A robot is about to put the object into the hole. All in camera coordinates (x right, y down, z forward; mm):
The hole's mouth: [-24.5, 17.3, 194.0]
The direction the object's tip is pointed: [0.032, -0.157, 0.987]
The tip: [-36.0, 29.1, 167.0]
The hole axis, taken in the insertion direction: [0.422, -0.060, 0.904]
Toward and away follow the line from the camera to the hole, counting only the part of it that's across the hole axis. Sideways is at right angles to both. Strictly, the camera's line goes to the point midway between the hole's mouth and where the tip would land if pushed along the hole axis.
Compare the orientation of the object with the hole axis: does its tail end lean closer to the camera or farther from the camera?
Closer
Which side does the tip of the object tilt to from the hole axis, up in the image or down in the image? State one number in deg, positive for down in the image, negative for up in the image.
-12
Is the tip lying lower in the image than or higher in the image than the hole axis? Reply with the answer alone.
Lower
